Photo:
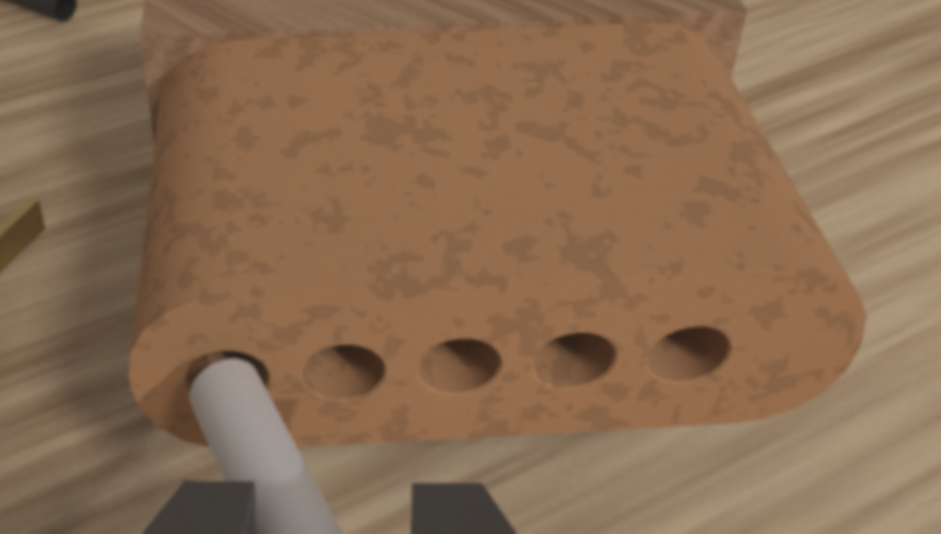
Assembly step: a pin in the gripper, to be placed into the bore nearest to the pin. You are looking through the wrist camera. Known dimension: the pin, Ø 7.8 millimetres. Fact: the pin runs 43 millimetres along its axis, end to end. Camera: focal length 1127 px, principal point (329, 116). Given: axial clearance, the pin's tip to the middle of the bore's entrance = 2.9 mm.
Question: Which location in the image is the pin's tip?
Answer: (224, 389)

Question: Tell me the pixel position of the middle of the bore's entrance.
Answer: (227, 379)

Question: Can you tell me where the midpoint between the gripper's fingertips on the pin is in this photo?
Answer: (333, 529)

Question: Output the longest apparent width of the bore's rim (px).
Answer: 82 px

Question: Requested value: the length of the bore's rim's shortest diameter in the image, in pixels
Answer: 54 px

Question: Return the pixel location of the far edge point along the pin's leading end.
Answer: (225, 416)

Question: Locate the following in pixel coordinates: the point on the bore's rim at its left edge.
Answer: (185, 379)

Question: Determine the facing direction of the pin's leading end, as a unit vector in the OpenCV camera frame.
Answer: [-0.38, -0.42, 0.83]

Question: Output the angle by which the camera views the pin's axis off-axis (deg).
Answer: 42 degrees

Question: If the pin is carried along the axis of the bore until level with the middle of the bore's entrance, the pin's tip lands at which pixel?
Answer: (225, 368)

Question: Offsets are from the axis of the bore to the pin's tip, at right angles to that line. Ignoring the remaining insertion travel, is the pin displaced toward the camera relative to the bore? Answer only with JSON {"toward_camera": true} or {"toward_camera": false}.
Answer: {"toward_camera": true}

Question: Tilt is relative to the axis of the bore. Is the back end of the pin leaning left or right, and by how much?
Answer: Right, 18°

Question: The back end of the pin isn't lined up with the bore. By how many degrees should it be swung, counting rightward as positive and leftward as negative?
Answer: -18°

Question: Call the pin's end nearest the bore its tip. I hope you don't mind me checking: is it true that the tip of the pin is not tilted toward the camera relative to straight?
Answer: Yes

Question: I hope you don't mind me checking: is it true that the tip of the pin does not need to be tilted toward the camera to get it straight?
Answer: No
